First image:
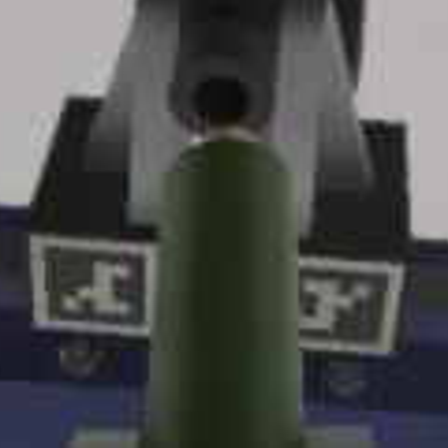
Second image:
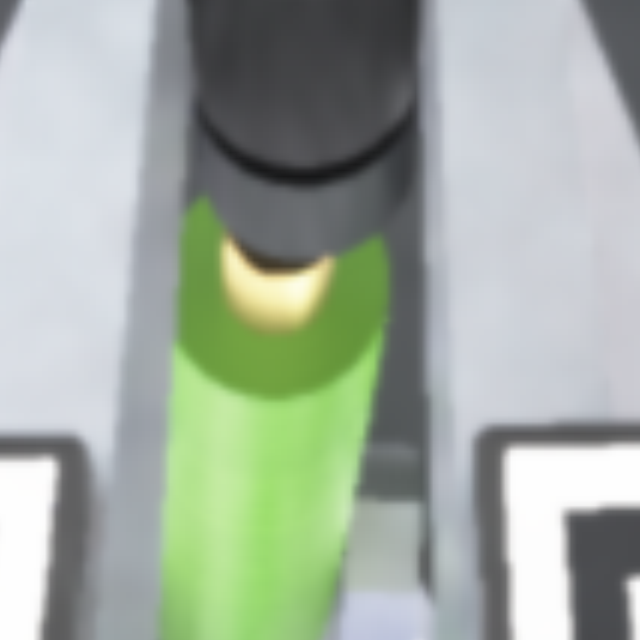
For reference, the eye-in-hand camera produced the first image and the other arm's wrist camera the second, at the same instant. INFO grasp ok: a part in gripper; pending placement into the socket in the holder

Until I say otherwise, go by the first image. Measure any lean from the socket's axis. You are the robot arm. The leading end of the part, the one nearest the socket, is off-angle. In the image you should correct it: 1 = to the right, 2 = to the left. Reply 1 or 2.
1
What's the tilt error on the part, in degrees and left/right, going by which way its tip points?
4° left
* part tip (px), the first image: [229, 148]
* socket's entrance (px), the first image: [221, 100]
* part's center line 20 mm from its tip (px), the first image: [226, 303]
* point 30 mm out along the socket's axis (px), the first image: [189, 326]
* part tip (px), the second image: [282, 224]
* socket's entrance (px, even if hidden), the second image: [307, 152]
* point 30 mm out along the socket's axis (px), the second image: [312, 423]
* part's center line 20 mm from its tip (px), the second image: [262, 400]
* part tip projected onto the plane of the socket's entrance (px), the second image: [279, 150]
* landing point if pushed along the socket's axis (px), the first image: [235, 101]
